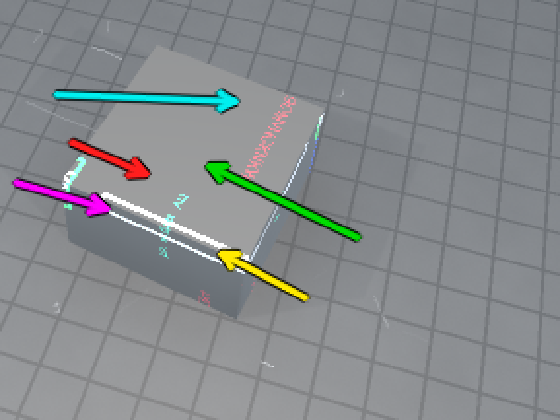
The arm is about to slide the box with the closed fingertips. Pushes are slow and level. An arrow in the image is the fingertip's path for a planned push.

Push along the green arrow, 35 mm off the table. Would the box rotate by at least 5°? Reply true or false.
false
